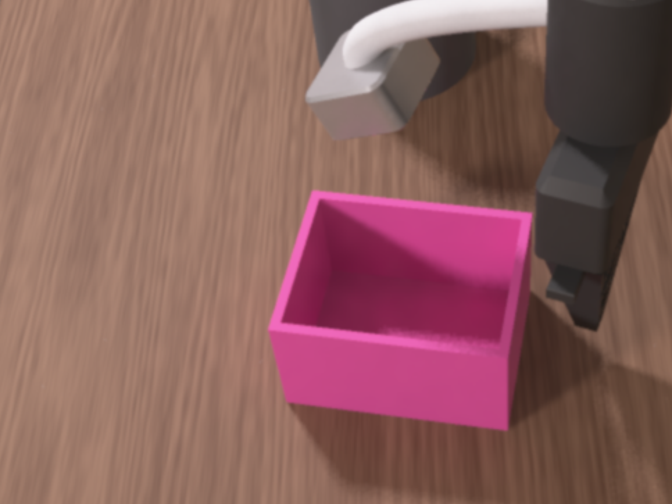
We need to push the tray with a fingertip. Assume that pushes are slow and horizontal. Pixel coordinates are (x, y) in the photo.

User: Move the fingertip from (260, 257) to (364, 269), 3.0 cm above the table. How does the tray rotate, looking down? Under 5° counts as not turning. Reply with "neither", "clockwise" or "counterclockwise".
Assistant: clockwise
